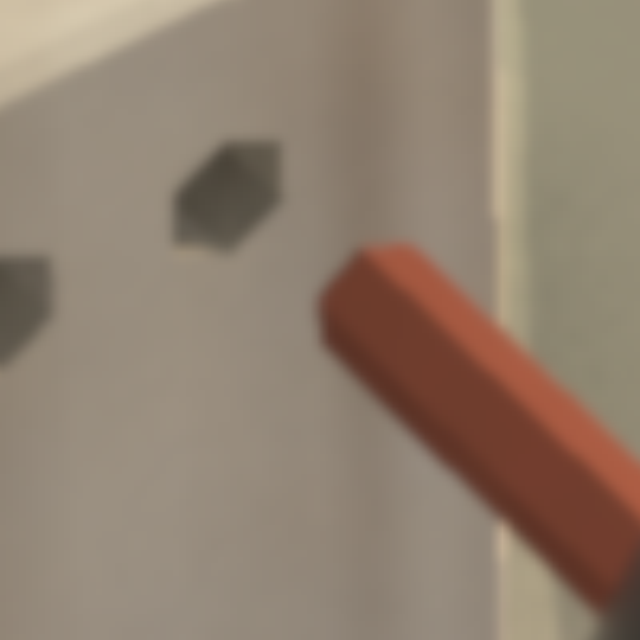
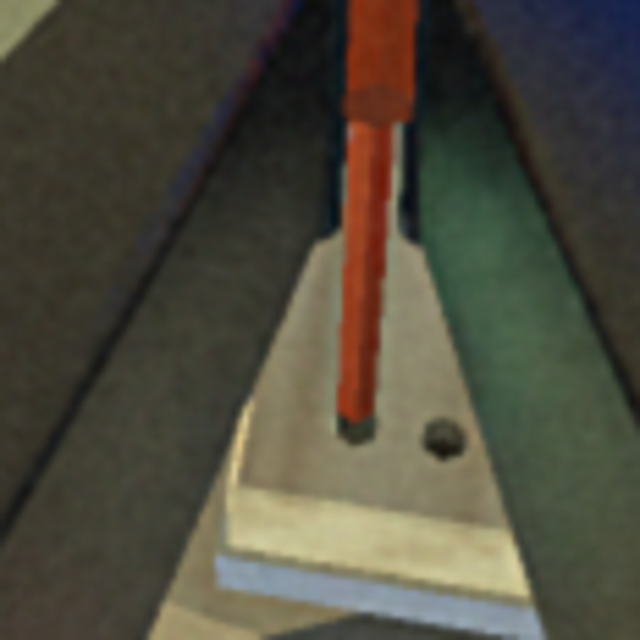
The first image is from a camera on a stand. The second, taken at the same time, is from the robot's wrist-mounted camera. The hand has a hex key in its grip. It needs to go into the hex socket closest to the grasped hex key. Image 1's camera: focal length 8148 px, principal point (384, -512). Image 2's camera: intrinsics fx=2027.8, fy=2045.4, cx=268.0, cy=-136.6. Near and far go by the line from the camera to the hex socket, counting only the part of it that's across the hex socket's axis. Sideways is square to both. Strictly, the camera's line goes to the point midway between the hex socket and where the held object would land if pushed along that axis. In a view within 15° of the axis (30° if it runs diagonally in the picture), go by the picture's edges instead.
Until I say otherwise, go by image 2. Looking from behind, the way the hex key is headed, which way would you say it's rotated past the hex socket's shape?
Counterclockwise.

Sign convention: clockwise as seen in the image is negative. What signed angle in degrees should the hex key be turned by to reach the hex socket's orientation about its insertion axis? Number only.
-5.9

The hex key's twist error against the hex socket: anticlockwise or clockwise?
The twist error is anticlockwise.

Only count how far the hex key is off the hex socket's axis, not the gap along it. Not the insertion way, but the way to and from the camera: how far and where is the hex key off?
1.1 mm too close to the camera

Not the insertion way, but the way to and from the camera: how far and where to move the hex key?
1.1 mm farther from the camera

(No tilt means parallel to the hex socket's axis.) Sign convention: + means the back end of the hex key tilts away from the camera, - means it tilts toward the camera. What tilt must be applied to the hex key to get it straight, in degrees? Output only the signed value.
-3.3
